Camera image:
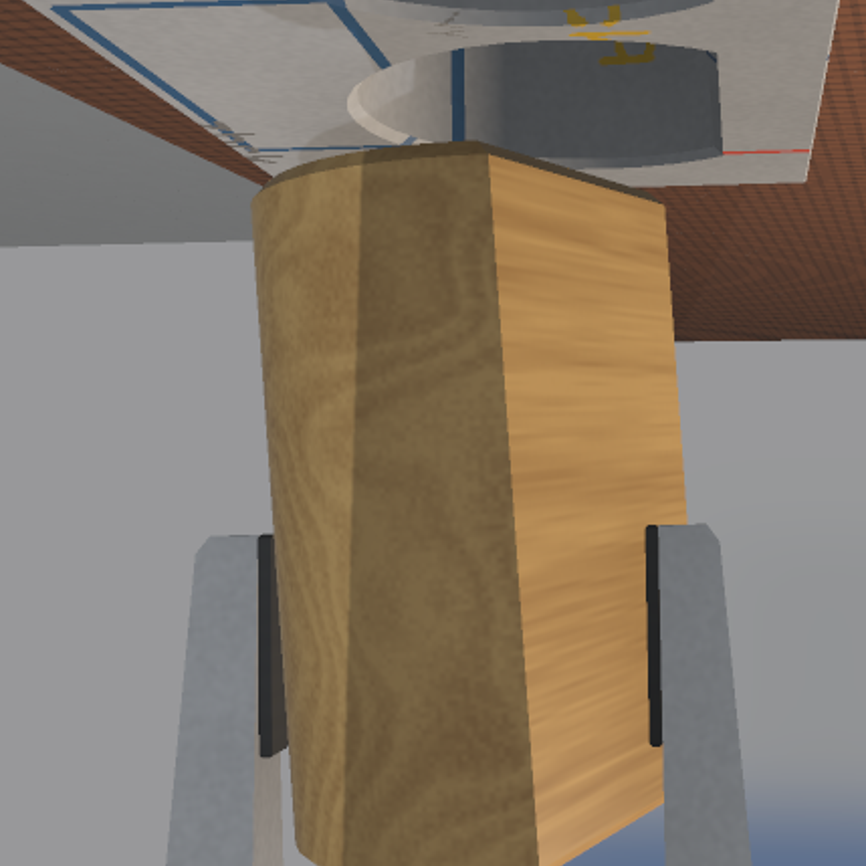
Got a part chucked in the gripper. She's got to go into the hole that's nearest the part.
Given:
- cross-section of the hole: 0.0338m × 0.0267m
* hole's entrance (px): [583, 114]
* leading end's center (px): [476, 183]
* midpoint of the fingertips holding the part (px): [463, 530]
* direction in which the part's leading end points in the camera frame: [-0.07, -1.00, 0.01]
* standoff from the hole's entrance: 0.52 cm
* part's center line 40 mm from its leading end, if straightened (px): [484, 710]
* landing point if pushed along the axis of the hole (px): [475, 116]

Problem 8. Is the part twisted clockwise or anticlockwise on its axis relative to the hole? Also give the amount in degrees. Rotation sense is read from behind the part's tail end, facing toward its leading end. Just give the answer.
anticlockwise, 22 degrees

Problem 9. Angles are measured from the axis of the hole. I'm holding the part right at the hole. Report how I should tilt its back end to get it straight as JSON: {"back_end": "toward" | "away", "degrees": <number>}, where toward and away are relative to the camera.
{"back_end": "toward", "degrees": 2}

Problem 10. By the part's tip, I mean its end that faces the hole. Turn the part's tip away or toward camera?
away

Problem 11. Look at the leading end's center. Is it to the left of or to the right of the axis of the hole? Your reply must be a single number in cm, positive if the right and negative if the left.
-0.82

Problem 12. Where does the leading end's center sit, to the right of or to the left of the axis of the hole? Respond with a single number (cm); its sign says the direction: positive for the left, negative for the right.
0.82

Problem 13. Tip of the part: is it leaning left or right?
Left.

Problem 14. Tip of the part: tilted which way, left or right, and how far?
3° to the left
